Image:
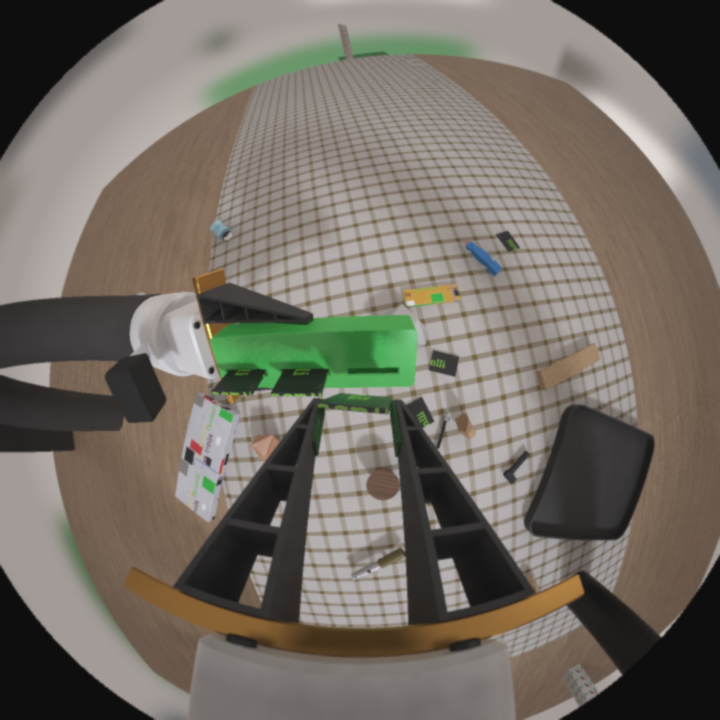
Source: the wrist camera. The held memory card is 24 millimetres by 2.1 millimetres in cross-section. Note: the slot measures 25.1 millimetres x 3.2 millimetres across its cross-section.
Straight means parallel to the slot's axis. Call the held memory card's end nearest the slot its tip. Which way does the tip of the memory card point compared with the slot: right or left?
Right

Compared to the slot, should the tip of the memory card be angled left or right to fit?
Left.

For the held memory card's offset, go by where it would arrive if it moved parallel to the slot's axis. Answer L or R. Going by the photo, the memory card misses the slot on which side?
L

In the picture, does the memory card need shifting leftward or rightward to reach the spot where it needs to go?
It needs shifting rightward.

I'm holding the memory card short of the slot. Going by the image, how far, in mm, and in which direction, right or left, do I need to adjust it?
2.9 mm, right

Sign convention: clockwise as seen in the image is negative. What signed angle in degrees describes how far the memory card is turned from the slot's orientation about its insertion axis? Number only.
-3

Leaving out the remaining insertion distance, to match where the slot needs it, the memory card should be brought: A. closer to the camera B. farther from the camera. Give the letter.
A

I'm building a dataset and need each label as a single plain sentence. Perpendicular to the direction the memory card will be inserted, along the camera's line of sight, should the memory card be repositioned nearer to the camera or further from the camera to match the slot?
It should be repositioned nearer to the camera.

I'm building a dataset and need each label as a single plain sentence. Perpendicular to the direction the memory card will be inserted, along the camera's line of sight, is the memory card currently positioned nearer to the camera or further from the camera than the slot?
It is positioned further from the camera.

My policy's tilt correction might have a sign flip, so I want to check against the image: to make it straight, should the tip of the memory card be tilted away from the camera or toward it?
The tip should be tilted toward the camera.

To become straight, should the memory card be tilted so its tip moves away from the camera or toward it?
It should be tilted so its tip moves toward the camera.

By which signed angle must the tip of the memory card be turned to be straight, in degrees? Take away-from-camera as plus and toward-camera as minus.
-30°

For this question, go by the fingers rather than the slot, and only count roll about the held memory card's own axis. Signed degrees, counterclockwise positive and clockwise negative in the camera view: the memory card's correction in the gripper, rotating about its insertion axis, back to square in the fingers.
3°
